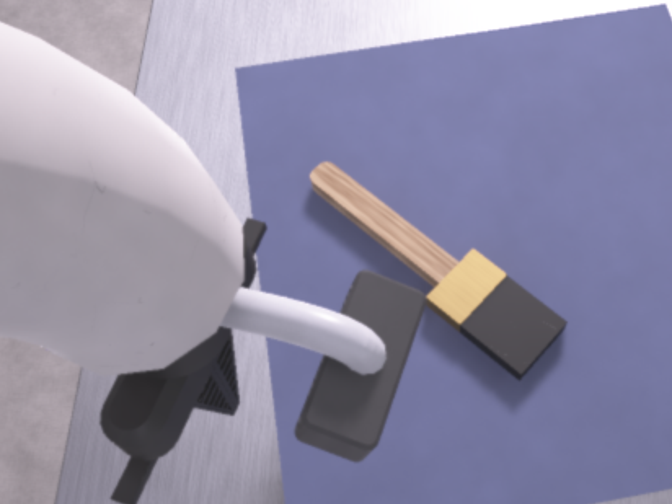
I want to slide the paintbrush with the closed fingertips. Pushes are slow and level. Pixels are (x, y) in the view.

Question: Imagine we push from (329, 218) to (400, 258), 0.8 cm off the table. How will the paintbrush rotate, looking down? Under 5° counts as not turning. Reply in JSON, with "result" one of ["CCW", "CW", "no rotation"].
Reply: {"result": "no rotation"}
